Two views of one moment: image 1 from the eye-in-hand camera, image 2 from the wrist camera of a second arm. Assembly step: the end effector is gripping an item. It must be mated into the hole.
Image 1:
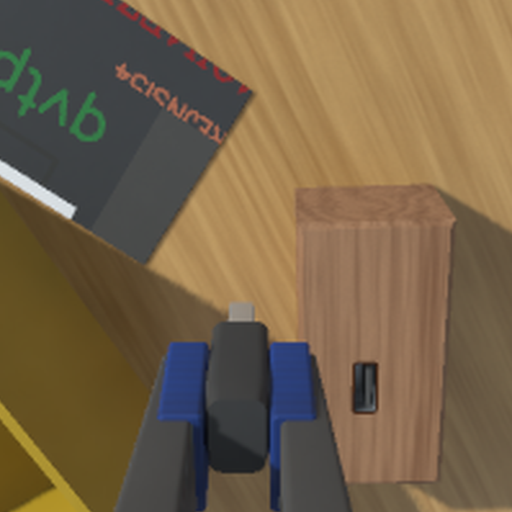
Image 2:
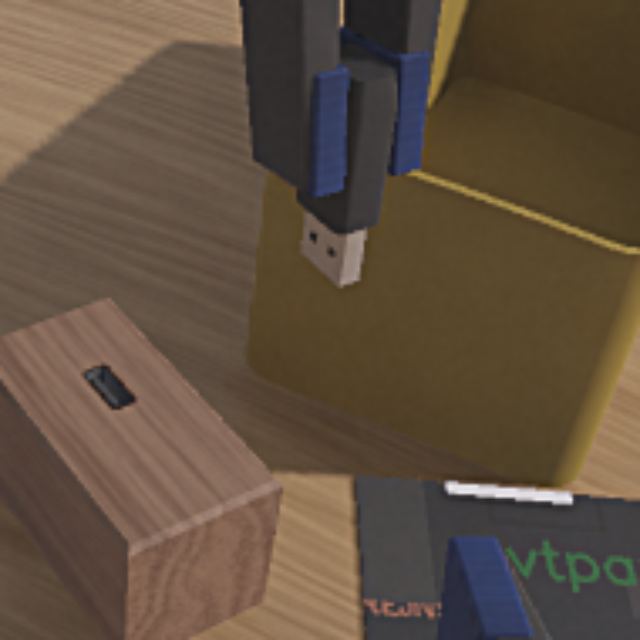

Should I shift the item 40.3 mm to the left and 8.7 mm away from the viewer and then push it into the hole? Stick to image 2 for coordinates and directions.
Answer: Yes. It's already straight, so go ahead.
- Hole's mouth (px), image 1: (365, 388)
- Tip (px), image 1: (242, 332)
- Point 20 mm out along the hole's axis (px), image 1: (372, 425)
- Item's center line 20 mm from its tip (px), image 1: (240, 376)
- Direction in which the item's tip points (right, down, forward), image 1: [0.00, -0.44, 0.90]
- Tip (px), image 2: (329, 266)
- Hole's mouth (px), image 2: (109, 386)
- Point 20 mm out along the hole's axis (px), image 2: (110, 312)
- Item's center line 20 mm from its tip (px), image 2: (341, 173)
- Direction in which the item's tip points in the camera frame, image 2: [-0.05, 0.60, 0.80]
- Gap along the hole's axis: 42.4 mm
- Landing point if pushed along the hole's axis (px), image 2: (300, 433)
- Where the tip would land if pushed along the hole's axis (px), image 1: (249, 266)

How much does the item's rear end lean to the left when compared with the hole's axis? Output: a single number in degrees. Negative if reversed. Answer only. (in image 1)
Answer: -1.2
